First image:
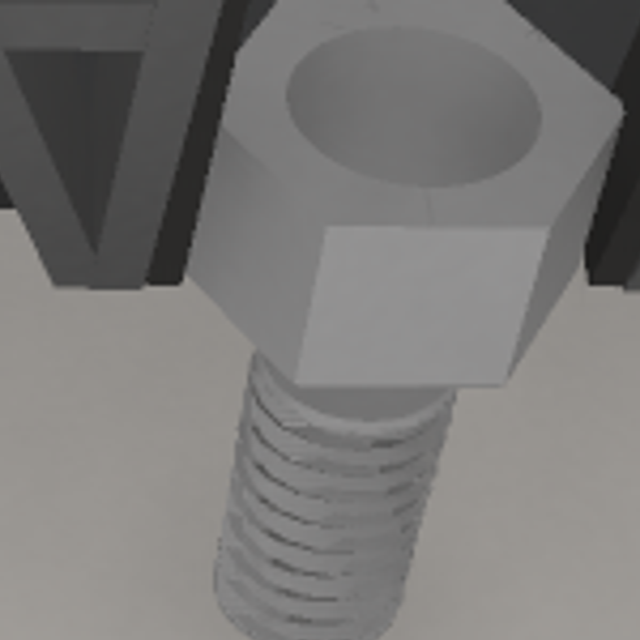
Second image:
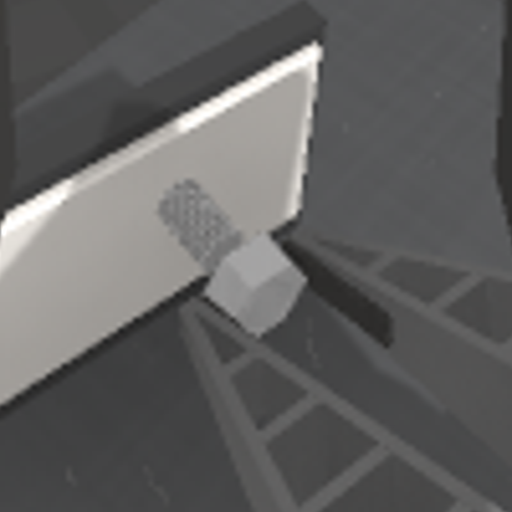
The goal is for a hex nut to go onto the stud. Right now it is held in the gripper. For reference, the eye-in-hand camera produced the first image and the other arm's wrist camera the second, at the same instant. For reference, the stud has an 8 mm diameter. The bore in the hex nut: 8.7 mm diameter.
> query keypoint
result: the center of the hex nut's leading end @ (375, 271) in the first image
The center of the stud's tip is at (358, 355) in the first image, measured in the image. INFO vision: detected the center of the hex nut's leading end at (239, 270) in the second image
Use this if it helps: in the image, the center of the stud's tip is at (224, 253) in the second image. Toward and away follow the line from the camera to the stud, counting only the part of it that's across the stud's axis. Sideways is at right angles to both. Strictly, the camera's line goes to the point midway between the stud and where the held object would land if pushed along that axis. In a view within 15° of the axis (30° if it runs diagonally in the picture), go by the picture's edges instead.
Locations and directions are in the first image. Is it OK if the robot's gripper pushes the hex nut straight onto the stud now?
Yes. It's lined up and straight, so slide it straight on.
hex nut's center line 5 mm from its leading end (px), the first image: (403, 151)
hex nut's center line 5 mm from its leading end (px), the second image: (260, 295)
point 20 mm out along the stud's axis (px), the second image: (311, 354)
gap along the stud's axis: 0.4 cm
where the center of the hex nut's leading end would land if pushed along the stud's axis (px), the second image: (224, 253)
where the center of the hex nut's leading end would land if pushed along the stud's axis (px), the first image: (357, 354)
